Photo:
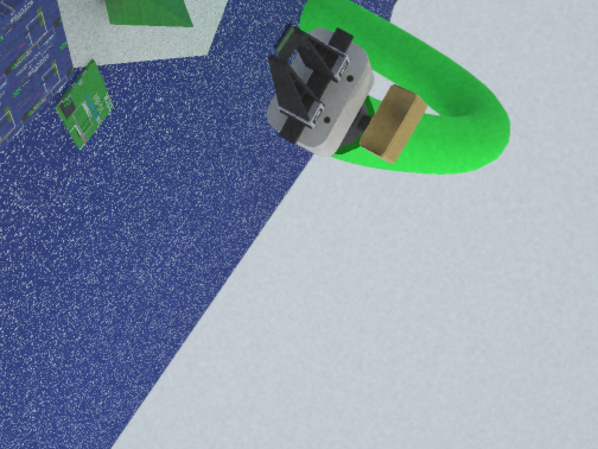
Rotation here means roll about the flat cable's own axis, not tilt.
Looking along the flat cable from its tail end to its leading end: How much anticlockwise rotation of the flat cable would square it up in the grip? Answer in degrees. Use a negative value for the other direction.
-6
